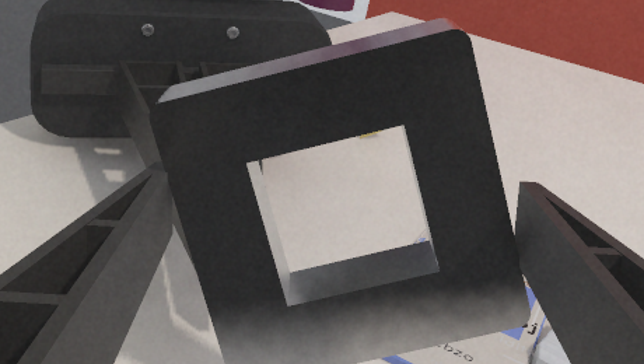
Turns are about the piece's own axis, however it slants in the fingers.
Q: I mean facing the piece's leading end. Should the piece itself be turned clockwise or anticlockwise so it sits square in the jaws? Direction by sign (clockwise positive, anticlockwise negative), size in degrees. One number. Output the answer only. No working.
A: -17.3

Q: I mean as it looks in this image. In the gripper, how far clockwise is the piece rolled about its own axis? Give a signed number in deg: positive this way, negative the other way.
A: -17.3
